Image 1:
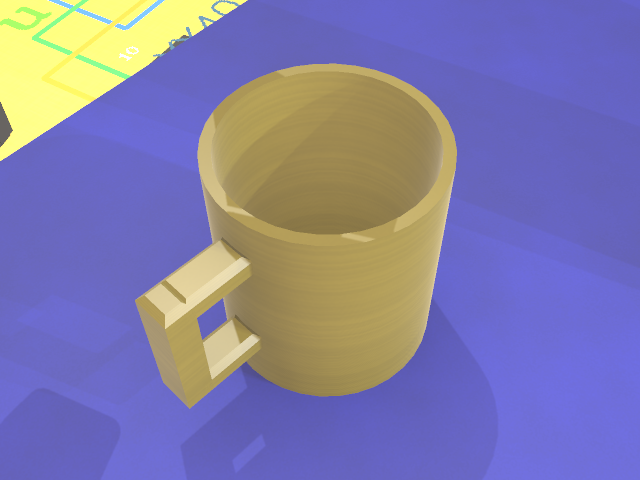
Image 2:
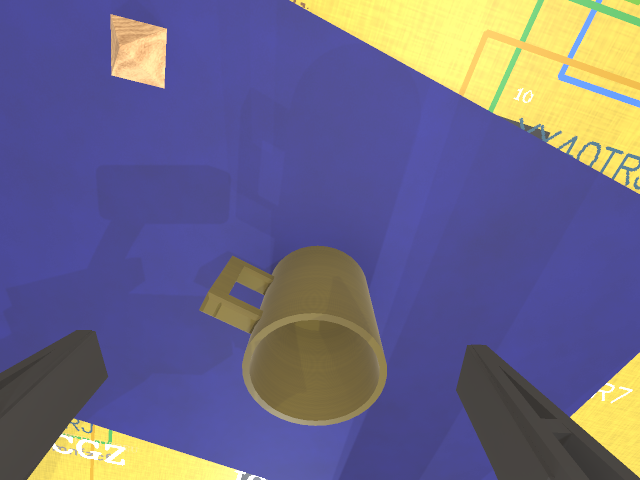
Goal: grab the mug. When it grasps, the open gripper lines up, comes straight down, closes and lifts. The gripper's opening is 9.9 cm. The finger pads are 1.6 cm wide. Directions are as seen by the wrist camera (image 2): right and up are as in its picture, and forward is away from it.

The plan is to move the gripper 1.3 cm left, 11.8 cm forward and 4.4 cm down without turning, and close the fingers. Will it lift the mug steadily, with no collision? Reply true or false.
false

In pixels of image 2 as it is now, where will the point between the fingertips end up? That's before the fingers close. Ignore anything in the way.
(283, 359)

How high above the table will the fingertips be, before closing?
2.9 cm

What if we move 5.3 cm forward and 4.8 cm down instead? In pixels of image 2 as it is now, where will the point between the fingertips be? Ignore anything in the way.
(295, 422)

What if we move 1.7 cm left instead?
(219, 360)

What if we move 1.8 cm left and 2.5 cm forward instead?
(239, 332)

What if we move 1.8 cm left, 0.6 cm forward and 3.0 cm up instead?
(220, 251)

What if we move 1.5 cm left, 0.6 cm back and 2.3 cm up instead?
(221, 280)

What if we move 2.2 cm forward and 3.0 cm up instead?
(289, 248)

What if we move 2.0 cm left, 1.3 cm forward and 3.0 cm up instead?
(222, 249)

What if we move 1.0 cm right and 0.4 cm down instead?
(319, 375)
